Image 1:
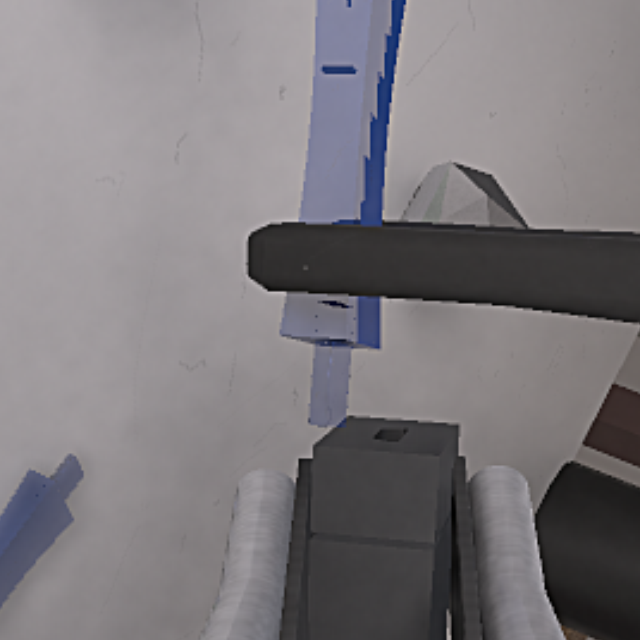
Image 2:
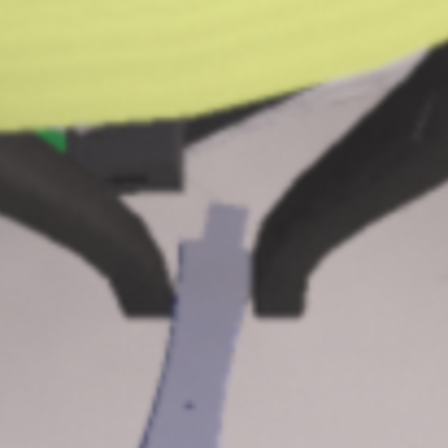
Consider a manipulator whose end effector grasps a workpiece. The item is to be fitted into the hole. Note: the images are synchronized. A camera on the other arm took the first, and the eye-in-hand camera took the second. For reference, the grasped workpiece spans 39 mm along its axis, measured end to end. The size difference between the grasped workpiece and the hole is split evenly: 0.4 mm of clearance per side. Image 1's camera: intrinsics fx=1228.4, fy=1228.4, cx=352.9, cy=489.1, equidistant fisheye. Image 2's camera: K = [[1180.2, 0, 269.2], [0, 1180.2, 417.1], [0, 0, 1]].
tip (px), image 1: [325, 425]
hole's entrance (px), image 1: [390, 434]
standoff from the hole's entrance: 3.1 mm
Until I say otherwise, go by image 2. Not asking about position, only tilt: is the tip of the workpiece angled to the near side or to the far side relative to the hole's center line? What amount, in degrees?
near side, 1 degree
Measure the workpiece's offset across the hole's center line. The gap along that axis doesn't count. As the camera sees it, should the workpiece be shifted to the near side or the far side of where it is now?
the near side
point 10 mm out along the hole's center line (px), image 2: [124, 250]
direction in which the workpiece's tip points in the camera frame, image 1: [-0.08, 0.99, 0.06]
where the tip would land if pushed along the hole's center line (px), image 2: [229, 185]
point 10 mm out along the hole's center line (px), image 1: [395, 320]
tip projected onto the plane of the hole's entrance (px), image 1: [324, 464]
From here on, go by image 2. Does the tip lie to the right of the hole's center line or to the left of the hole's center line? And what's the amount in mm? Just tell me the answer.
right, 14.1 mm
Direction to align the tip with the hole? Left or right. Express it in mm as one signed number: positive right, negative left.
-14.1
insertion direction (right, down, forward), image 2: [0.00, -0.98, 0.19]
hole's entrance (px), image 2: [126, 180]
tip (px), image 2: [229, 206]
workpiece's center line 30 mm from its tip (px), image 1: [357, 47]
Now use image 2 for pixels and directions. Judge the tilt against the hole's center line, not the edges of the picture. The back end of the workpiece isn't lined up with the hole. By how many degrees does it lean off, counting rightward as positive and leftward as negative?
-11°
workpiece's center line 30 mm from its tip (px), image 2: [186, 418]
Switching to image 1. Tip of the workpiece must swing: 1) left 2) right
2
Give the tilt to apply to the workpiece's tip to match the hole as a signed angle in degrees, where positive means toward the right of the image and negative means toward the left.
+2°
